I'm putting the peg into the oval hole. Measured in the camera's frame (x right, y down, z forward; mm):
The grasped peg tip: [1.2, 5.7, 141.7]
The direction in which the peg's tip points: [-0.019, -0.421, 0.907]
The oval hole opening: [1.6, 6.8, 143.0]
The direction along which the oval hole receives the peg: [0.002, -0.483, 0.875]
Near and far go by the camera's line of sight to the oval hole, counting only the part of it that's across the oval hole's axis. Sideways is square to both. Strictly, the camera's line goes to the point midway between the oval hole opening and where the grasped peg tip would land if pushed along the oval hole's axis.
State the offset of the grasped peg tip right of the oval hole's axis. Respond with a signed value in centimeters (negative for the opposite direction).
0.0
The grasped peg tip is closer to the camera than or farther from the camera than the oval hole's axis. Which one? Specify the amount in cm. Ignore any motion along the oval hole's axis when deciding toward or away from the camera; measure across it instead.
closer, 0.2 cm
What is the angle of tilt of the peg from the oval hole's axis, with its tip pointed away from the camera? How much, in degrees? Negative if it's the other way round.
+4
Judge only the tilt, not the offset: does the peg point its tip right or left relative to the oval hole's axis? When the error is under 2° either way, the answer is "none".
none
